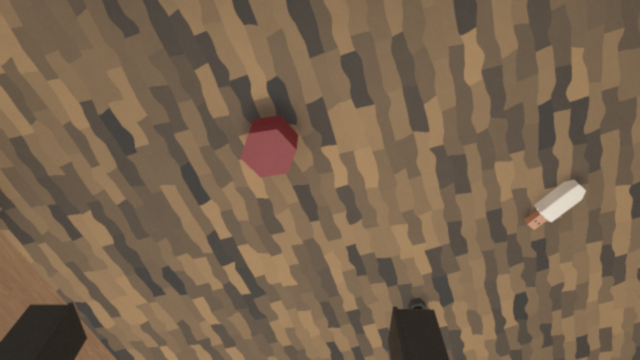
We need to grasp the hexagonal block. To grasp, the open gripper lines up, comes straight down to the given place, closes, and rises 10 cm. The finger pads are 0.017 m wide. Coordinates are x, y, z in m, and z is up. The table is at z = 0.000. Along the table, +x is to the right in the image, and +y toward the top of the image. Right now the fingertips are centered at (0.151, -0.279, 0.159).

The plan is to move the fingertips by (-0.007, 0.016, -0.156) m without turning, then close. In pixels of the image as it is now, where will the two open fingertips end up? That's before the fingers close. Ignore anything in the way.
(187, 105) and (346, 108)

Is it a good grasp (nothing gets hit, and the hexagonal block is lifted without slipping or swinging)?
No

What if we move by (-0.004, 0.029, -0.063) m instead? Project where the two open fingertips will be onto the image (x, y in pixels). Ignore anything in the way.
(126, 151) and (364, 155)

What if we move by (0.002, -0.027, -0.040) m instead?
(149, 290) and (376, 293)
